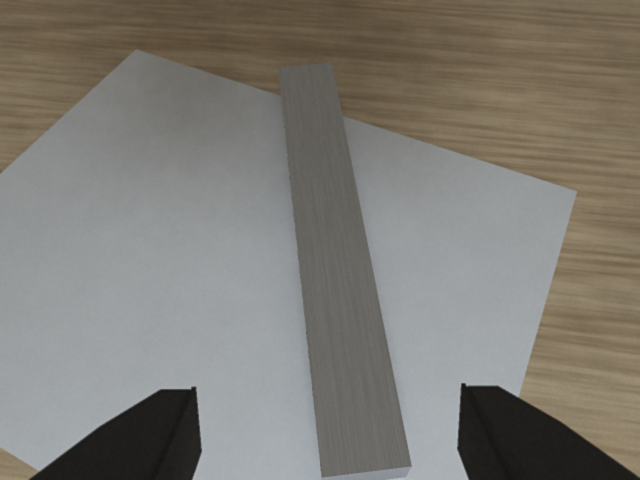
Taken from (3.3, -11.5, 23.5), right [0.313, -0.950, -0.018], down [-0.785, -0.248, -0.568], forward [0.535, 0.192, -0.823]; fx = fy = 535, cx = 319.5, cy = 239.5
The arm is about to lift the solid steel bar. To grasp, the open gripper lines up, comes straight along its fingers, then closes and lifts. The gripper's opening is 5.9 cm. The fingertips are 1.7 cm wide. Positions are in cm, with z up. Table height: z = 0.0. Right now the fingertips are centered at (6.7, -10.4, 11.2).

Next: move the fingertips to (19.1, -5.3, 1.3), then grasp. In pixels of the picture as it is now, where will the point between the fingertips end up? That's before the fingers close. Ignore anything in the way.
(309, 214)

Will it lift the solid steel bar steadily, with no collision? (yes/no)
yes

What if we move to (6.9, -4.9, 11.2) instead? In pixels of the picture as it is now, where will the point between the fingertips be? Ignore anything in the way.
(121, 339)

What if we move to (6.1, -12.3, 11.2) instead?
(407, 471)

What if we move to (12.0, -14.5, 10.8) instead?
(534, 280)

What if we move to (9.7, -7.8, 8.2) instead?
(281, 328)

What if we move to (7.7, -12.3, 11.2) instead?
(420, 400)

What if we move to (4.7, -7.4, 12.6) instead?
(151, 446)

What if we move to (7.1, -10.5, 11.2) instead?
(338, 398)

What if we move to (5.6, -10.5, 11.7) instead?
(318, 463)
